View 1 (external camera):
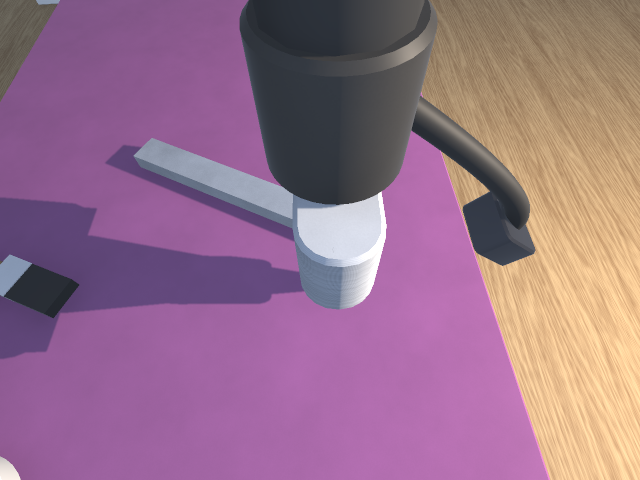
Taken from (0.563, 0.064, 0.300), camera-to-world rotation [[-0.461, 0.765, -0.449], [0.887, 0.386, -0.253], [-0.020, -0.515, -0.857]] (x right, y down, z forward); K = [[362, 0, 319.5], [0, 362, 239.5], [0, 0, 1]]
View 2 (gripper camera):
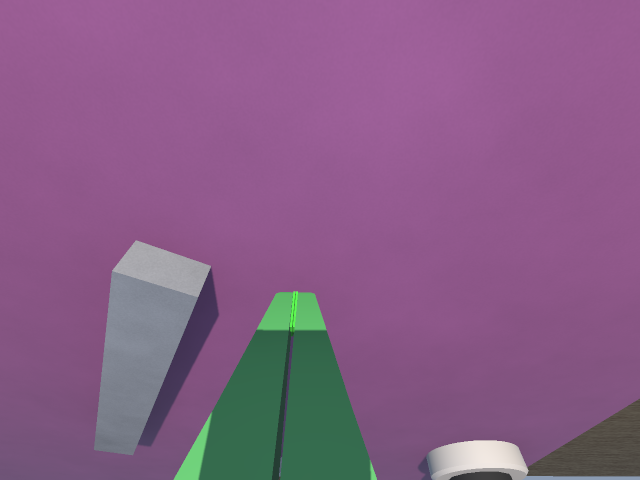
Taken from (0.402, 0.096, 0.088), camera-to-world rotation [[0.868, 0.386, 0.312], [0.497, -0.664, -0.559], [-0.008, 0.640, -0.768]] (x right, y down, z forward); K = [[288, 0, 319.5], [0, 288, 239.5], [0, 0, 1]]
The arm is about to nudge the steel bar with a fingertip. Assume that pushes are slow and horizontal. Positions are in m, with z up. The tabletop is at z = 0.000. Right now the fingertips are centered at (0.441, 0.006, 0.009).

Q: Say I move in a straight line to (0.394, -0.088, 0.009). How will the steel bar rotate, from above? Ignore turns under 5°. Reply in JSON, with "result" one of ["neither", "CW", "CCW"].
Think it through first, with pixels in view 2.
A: The push goes from (296, 296) to (145, 361).
In view 2, it goes mostly left.
The center of mass is at (133, 387).
The push's line passes above the center of mass.
Pushing left, above the center of mass, turns it counterclockwise.
Answer: {"result": "CCW"}
